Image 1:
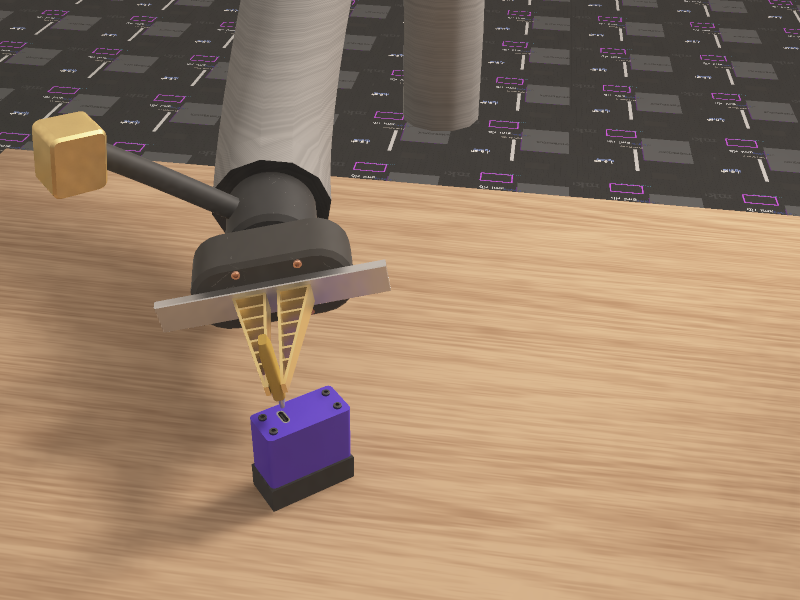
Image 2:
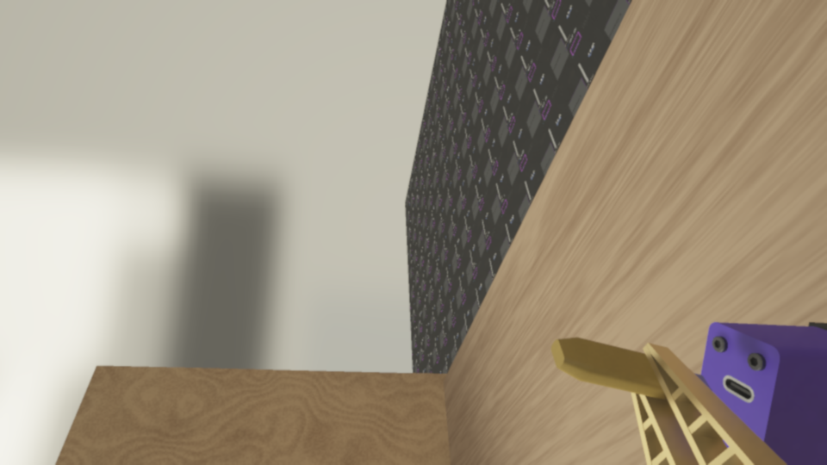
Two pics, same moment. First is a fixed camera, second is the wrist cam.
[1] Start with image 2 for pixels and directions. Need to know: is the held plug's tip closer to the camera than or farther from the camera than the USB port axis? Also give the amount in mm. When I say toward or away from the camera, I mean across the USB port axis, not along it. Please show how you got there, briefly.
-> Image 2: tip at (706, 388), USB port at (738, 388)
Image 1: tip at (282, 402), USB port at (283, 416)
Let g be the gap along the axis, d the offset away from image 2's camera, and s the offset downward in image 2
s ≈ 0.1 mm
In image 2 it looks 7.0 mm out along the axis: 0.74 g + 0.68 d = 7.0
In image 1 it looks 7.1 mm out along the axis: 0.75 g - 0.42 d + 0.51 s = 7.1
Solving: g = 9.4 mm, d = 0.0 mm
=> 0.0 mm
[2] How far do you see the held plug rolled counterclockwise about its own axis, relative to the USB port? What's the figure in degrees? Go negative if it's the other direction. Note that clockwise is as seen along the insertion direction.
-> -27
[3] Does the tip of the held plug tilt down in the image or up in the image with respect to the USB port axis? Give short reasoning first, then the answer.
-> Tip at (706, 388)
30 mm back along its center line: (608, 365)
If it were straight, that would be at (603, 386)
The difference has a component of 20.8 px up in the image
At about 4.06 px/mm, that's 20.8 / 4.06 = 5.1 mm
Its rear end leans asin(5.1 / 30) = 10° that way, so its tip points down in the image
=> down
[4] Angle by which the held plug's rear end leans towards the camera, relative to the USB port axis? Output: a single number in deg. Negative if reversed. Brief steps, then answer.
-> Tip at (706, 388)
30 mm back along its center line: (608, 365)
If it were straight, that would be at (603, 386)
The difference has a component of 5.2 px closer to the camera
At about 2.12 px/mm, that's 5.2 / 2.12 = 2.5 mm
Its rear end leans asin(2.5 / 30) = 5° that way, so its tip points farther from the camera
=> 5
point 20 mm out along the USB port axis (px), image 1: (281, 386)
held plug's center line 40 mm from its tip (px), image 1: (264, 346)
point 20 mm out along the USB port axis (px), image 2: (671, 387)
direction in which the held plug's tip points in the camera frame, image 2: [0.95, 0.25, 0.17]
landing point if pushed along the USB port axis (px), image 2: (737, 388)
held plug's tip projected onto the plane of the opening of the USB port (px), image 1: (283, 416)
